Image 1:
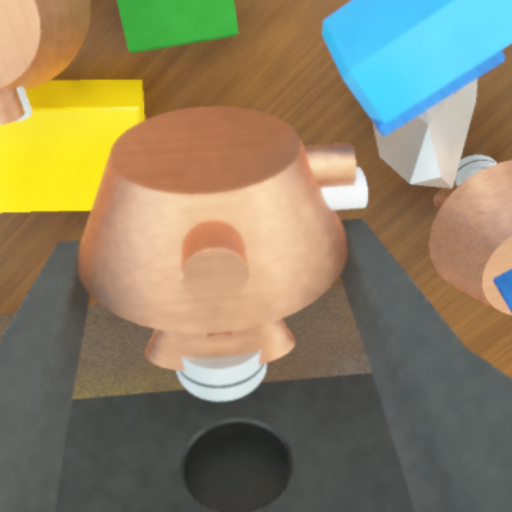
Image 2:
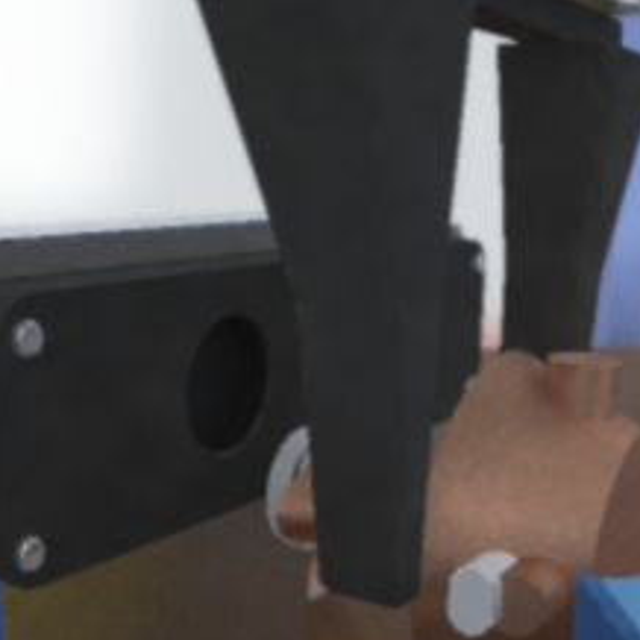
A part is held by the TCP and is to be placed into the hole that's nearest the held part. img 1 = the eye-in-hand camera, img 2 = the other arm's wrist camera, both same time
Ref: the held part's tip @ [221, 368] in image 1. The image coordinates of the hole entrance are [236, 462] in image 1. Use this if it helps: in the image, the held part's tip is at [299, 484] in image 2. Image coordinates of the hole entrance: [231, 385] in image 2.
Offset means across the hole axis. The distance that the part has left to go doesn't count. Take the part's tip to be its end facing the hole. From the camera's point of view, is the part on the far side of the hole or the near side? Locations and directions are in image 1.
The far side
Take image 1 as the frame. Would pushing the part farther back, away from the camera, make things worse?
Yes
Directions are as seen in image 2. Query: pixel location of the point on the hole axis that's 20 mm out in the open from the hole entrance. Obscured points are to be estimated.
[342, 405]
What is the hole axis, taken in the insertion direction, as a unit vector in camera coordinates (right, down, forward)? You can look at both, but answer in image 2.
[-0.83, -0.11, 0.55]
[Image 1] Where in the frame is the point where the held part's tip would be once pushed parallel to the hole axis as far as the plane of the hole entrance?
[225, 409]
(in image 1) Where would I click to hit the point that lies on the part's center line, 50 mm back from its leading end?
[206, 155]
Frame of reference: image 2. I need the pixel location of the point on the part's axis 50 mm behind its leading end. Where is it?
[613, 549]
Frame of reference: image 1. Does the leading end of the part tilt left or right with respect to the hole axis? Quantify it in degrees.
0°
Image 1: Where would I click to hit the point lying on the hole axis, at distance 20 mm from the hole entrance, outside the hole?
[231, 391]
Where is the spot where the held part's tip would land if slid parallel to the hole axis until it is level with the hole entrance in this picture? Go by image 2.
[234, 469]
